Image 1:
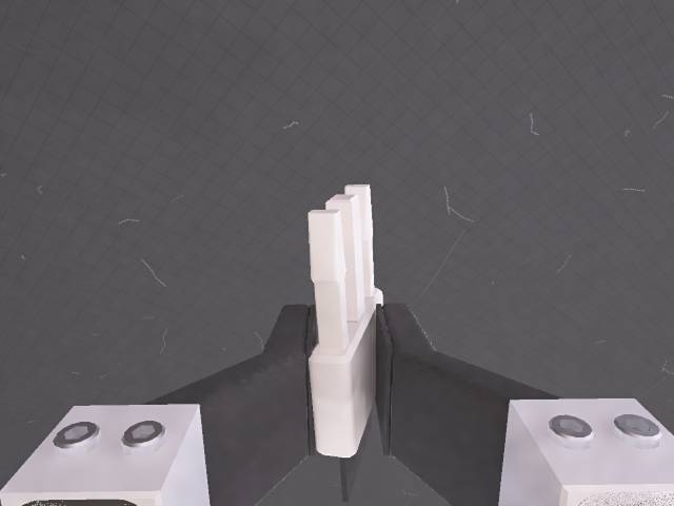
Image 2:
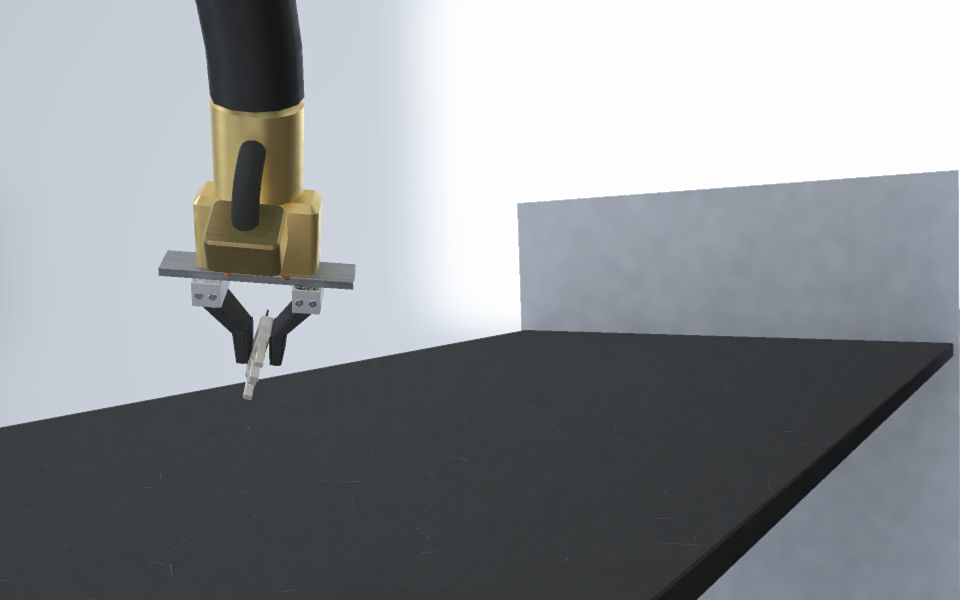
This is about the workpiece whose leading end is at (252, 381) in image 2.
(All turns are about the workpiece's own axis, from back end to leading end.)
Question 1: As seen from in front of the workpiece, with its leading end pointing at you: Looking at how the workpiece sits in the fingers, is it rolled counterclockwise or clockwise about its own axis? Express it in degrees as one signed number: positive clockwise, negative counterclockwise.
+16
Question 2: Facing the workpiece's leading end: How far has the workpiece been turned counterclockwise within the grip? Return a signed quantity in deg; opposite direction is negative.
-16
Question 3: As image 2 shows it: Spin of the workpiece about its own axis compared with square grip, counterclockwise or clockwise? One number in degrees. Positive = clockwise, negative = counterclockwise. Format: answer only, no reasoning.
+16
